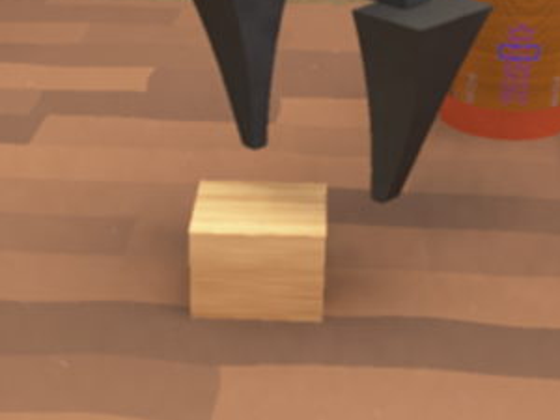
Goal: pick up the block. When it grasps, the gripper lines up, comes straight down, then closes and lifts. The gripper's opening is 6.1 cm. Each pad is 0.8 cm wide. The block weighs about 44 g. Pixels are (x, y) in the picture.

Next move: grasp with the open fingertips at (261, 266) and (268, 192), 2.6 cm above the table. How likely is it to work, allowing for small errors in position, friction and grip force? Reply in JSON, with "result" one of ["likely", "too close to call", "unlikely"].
{"result": "likely"}
